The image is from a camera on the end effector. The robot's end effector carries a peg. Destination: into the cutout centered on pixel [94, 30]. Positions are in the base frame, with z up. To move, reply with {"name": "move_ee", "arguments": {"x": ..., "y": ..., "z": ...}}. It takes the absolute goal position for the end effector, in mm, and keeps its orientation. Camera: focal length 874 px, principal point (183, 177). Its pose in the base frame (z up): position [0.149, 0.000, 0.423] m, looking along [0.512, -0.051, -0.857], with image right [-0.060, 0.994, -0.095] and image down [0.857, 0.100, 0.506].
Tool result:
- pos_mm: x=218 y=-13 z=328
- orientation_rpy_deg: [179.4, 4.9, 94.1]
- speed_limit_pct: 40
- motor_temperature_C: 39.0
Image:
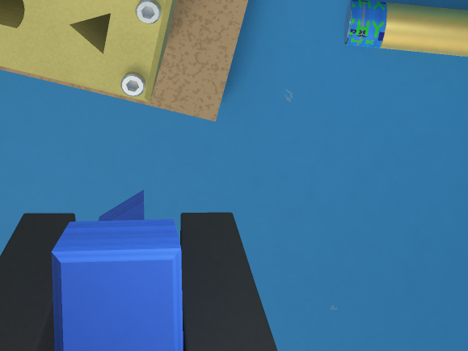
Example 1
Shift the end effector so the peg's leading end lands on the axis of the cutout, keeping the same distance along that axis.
{"name": "move_ee", "arguments": {"x": 214, "y": -35, "z": 328}}
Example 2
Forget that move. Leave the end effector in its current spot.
{"name": "move_ee", "arguments": {"x": 218, "y": -13, "z": 328}}
